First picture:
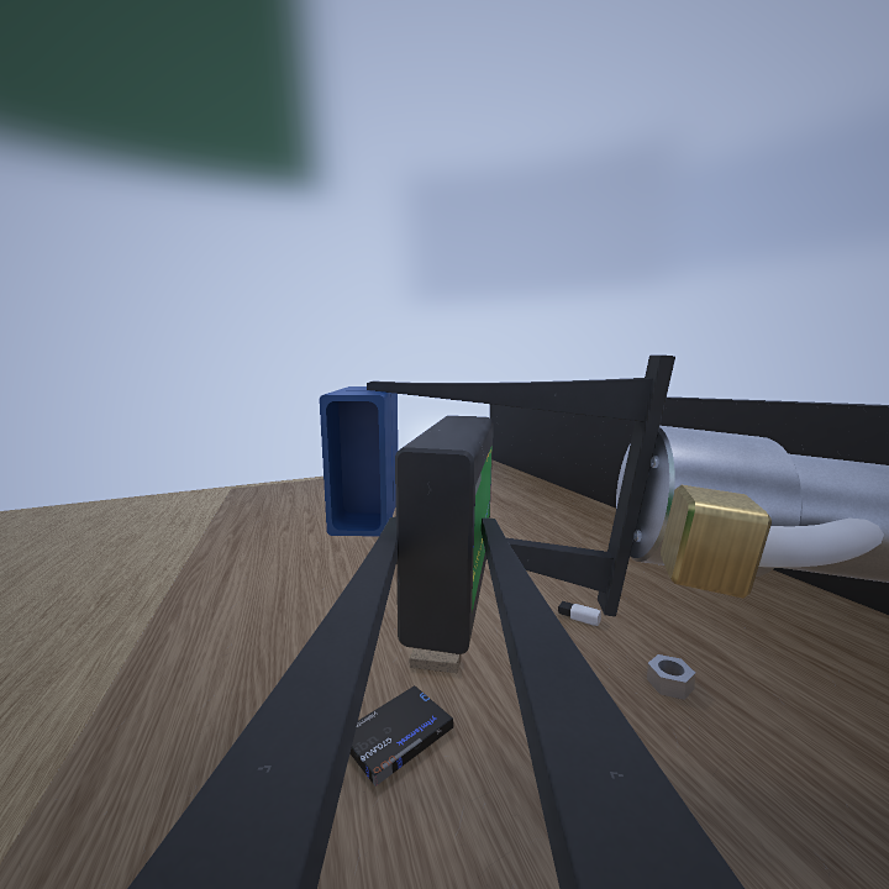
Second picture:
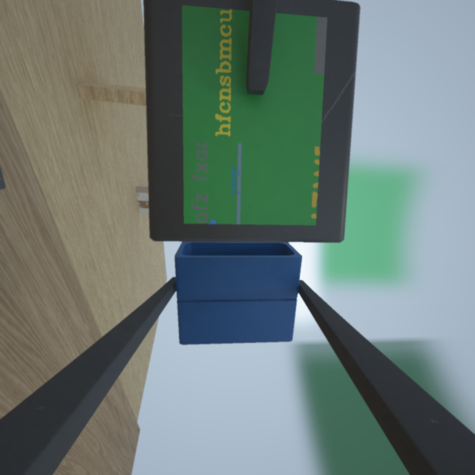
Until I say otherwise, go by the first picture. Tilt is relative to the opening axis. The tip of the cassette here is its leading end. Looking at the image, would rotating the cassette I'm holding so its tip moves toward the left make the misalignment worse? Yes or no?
No
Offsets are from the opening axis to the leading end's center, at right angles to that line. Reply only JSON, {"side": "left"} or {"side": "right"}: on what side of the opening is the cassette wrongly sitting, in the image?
{"side": "right"}
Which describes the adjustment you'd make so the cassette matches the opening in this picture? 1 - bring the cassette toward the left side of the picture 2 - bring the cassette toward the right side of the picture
1
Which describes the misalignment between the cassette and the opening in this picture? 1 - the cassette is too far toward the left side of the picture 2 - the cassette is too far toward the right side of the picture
2
